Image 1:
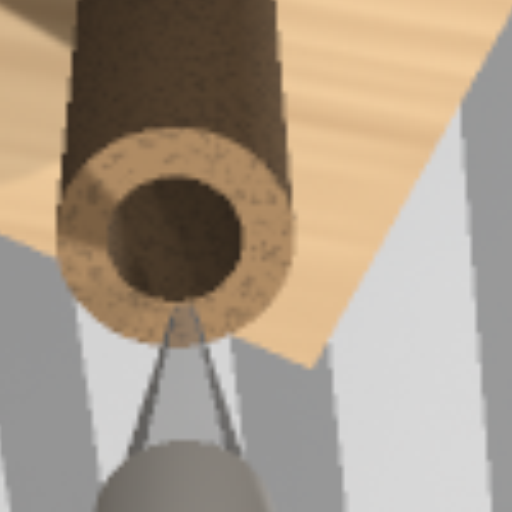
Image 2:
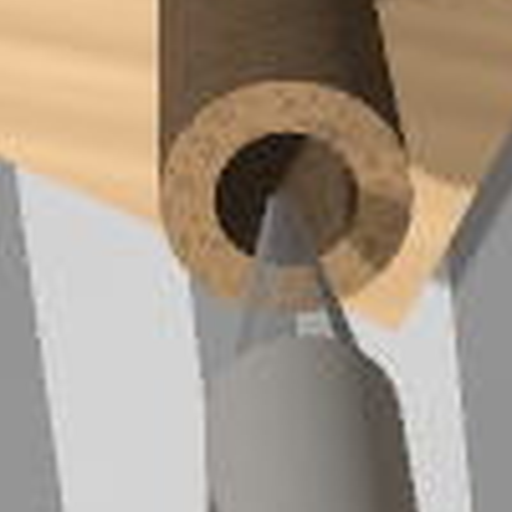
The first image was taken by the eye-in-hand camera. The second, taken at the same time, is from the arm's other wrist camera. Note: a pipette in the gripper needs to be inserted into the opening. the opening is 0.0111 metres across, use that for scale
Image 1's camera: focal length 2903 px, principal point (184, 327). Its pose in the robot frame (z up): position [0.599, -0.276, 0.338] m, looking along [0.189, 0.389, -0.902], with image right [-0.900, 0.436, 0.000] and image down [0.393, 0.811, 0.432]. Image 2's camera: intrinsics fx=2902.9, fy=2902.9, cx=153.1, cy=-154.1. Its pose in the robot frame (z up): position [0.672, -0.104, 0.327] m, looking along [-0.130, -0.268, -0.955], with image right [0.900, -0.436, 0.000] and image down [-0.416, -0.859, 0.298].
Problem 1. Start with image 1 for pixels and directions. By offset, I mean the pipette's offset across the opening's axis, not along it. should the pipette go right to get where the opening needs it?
no
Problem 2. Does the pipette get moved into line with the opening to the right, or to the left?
left
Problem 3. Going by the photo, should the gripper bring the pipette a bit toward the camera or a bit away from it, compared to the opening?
A bit toward the camera, 3 mm.
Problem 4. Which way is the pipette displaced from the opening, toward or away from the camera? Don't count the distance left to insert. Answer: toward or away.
away
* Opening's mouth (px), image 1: (174, 239)
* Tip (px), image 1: (184, 315)
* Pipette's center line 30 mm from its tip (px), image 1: (184, 500)
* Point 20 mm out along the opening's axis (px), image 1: (174, 348)
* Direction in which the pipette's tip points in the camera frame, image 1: [0.00, -0.43, 0.90]
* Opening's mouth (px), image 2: (286, 199)
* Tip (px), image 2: (281, 205)
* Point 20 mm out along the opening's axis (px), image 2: (299, 317)
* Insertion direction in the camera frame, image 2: [0.00, -0.30, 0.95]
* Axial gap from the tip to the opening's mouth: 8 mm
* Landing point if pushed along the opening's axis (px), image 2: (276, 162)
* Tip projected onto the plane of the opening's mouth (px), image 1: (184, 273)
